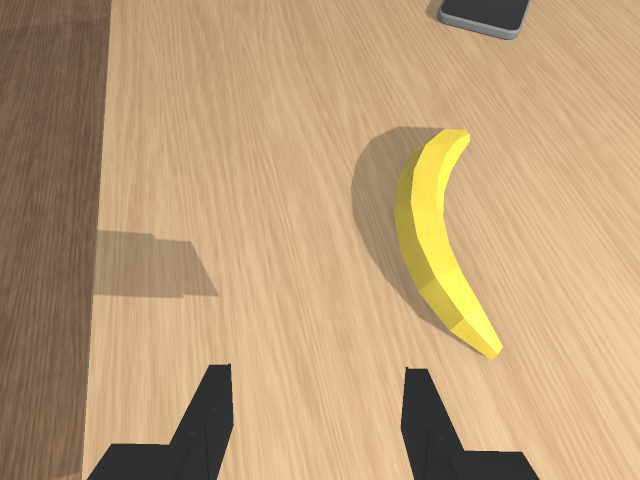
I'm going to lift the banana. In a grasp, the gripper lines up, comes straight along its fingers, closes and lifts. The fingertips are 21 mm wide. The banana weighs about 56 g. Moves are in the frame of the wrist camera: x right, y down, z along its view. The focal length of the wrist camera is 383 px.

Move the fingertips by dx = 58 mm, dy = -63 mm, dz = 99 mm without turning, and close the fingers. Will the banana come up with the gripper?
Yes.

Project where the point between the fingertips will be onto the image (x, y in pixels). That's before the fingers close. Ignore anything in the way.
(424, 208)

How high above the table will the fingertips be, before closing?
17 mm

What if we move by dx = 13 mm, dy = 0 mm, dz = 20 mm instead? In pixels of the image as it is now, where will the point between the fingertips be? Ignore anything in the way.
(355, 372)
